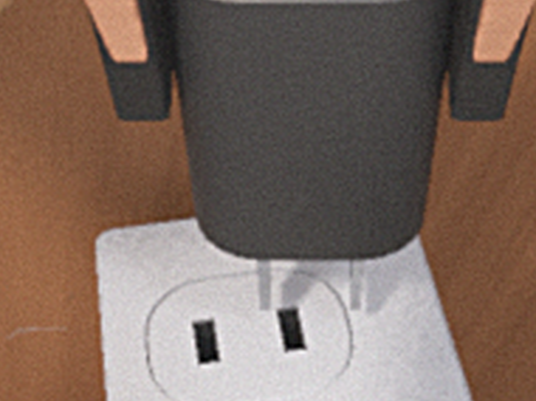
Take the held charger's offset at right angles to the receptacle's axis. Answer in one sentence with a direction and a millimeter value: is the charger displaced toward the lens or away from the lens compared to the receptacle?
It is displaced 1.8 mm away from the lens.
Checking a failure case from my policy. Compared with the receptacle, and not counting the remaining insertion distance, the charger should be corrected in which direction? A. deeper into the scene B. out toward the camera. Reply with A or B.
B
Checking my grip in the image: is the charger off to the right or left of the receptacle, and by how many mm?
Right, 9.2 mm
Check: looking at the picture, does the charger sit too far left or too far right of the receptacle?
Too far right
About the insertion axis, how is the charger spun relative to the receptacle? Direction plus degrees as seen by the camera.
CW 10°
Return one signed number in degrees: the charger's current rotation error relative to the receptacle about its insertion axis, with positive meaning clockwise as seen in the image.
10
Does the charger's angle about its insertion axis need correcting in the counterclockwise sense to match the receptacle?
Yes.
